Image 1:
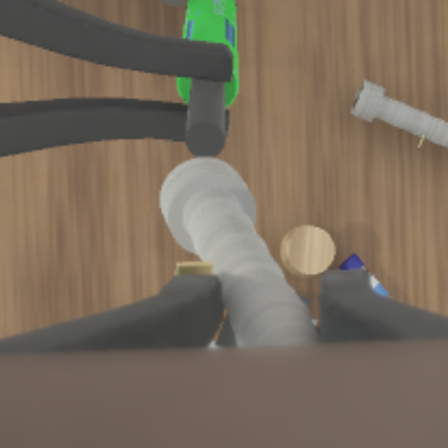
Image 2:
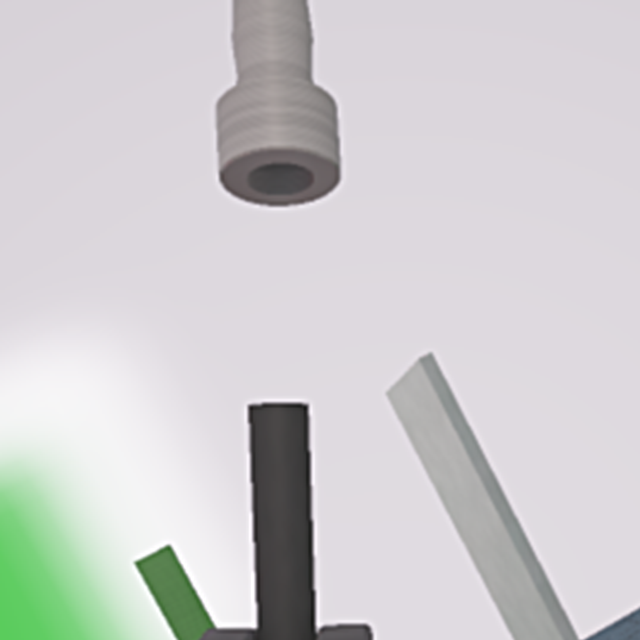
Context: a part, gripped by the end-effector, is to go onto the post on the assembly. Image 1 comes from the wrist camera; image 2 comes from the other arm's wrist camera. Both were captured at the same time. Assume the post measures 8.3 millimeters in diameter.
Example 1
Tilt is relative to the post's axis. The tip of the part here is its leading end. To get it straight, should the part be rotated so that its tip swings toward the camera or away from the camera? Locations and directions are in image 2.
Away from the camera
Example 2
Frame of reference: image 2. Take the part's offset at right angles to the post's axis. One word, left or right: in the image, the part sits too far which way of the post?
right
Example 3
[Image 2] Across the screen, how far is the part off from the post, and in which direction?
1 mm to the right
